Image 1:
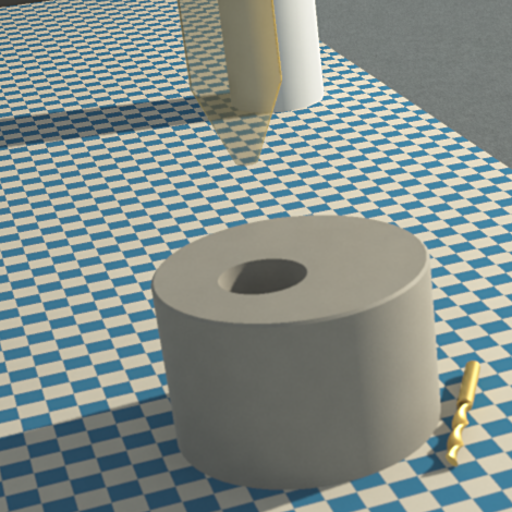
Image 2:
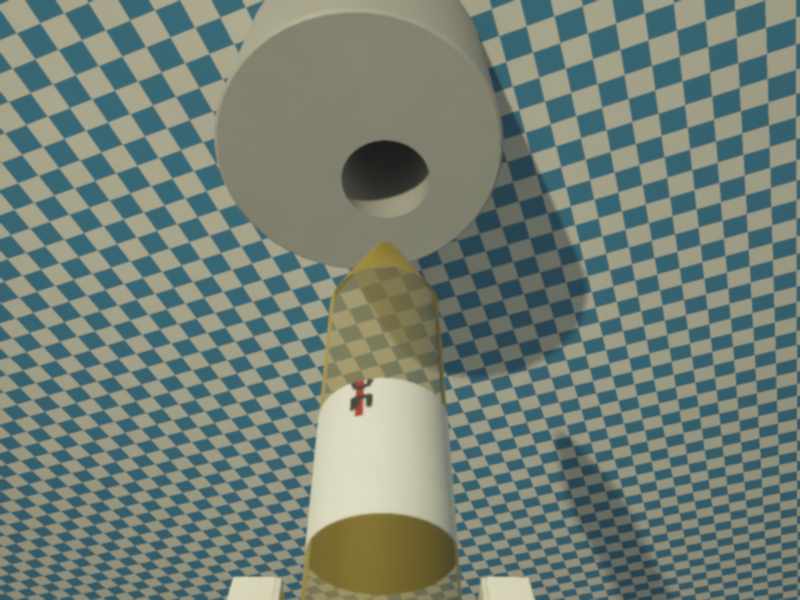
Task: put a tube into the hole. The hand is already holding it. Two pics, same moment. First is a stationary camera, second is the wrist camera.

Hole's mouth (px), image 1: (262, 276)
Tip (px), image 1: (246, 162)
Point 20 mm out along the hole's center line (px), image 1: (254, 211)
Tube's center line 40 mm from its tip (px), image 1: (227, 19)
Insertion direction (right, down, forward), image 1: [0.06, 0.90, 0.43]
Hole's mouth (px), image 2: (385, 180)
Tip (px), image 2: (384, 251)
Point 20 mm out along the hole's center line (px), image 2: (385, 218)
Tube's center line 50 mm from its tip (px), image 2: (383, 398)
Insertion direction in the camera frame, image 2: [-0.01, -0.64, 0.77]
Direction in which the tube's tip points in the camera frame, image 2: [-0.01, -0.64, 0.77]
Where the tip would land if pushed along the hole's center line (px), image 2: (385, 181)
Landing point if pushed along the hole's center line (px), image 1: (261, 276)
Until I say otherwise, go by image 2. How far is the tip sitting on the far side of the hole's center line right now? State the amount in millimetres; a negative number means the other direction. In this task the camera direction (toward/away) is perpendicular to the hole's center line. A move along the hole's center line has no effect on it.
0.3
